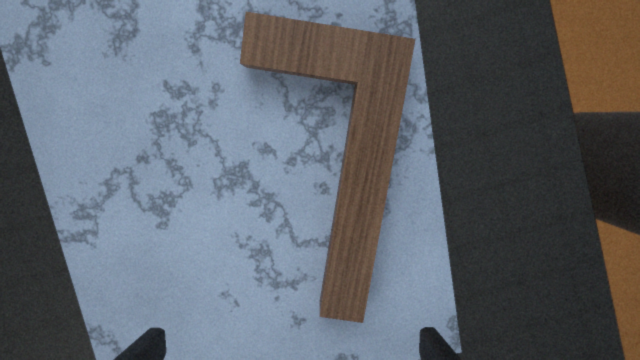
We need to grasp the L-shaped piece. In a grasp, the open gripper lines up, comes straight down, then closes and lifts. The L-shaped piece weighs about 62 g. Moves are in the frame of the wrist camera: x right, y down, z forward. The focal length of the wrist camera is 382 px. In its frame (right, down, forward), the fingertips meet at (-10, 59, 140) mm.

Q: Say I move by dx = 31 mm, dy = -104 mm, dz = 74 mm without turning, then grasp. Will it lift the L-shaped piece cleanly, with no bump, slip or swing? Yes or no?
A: Yes

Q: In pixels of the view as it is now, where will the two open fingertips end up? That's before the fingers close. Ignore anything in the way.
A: (274, 100) and (440, 100)

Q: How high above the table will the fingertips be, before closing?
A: 5 mm
